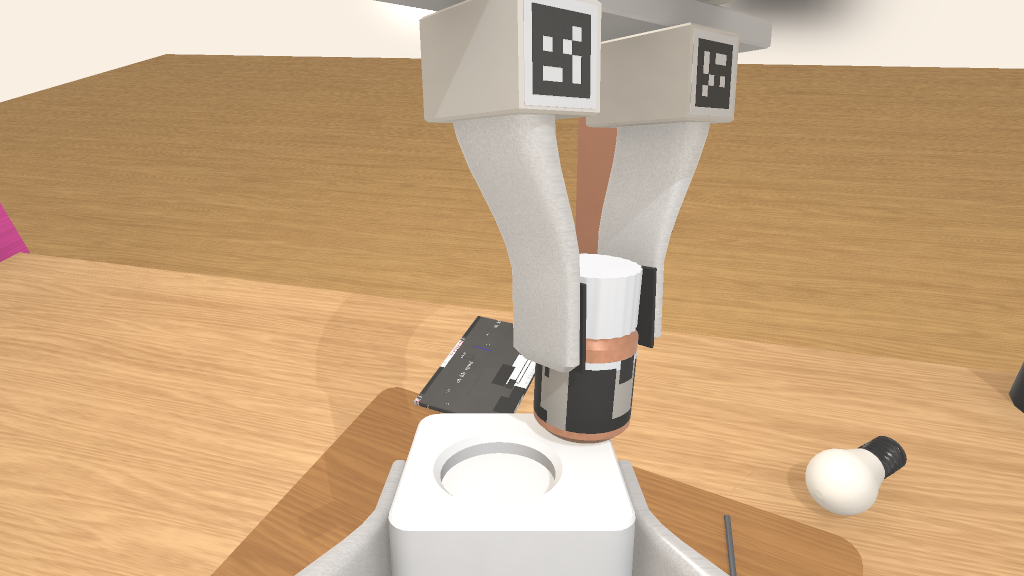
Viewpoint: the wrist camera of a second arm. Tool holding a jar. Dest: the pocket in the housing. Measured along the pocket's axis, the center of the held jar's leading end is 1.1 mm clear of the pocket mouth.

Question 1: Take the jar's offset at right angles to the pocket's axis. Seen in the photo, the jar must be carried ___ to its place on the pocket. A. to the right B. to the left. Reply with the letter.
B

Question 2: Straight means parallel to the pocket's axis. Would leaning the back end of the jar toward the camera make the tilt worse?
Yes

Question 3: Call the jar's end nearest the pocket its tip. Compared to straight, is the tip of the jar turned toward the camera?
No

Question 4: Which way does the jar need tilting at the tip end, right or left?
Right

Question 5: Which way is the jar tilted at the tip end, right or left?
Left

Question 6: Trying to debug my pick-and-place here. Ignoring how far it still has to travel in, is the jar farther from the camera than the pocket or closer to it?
Farther

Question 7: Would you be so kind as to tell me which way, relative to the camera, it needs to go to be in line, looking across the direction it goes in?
Toward the camera

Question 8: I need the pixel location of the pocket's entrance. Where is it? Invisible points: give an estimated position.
(498, 465)

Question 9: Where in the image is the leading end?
(580, 422)

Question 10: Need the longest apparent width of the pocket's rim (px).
115 px

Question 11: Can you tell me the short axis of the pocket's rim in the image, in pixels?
64 px

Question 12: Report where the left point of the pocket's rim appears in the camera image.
(441, 463)

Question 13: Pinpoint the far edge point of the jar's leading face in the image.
(578, 403)

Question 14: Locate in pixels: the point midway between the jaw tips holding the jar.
(588, 349)

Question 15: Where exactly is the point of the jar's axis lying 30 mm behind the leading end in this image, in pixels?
(590, 290)

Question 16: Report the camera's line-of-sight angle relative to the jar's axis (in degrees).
60.2°

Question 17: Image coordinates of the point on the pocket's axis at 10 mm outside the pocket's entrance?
(497, 418)

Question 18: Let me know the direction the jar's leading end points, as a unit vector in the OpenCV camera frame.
[-0.03, 0.96, 0.29]

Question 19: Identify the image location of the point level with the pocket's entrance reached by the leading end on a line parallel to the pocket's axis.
(580, 426)
